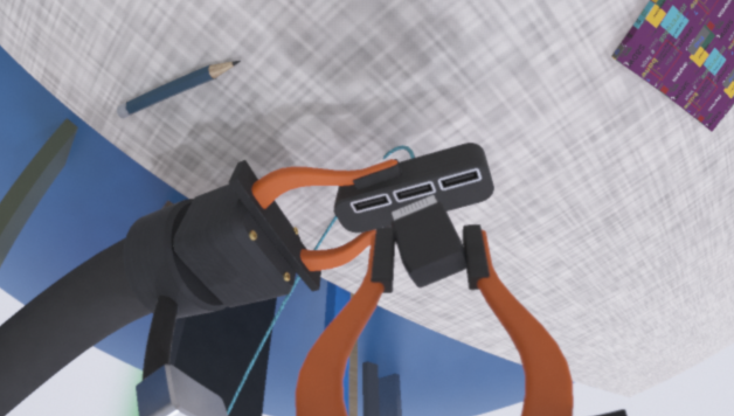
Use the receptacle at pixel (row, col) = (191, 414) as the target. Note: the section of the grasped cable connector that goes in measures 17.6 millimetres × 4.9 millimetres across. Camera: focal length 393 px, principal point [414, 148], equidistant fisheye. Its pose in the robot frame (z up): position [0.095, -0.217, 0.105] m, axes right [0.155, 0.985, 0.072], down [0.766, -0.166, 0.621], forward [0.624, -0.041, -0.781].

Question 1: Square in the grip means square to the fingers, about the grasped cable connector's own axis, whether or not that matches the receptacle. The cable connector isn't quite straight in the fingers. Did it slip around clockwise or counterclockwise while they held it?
It slipped around counterclockwise, 16 degrees.
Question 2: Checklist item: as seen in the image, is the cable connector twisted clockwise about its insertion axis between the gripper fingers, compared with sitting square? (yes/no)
No
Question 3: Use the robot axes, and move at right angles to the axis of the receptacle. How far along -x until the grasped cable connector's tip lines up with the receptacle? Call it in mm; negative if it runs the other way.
-17.4
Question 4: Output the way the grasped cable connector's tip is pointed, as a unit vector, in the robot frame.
[0.19, -0.18, -0.97]
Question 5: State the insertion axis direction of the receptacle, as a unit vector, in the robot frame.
[0.11, 0.05, -0.99]
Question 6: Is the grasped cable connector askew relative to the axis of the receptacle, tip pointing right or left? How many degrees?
12 deg left
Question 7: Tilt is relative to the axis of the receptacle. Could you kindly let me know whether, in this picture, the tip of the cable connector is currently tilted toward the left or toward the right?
The tip is tilted toward the left.
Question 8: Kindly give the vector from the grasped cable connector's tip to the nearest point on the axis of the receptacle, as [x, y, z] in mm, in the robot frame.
[17.4, -2.8, 1.7]
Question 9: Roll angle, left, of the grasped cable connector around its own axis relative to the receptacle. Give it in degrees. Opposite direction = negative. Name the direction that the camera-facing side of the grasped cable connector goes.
-1
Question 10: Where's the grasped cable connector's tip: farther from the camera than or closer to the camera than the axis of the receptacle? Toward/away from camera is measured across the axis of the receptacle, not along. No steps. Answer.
closer
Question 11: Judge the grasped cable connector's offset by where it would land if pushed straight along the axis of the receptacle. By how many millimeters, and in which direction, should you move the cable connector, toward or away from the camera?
17.7 mm away from the camera
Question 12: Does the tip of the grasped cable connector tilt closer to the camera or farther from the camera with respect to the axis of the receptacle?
farther
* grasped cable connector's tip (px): [414, 207]
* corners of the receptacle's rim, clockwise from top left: [394, 192], [430, 183], [433, 191], [398, 200]
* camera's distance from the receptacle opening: 19.0 cm
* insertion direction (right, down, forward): [0.00, -0.54, 0.84]
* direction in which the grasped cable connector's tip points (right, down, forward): [-0.22, -0.42, 0.88]
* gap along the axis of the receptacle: 31.6 mm
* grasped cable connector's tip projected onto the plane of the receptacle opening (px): [414, 161]
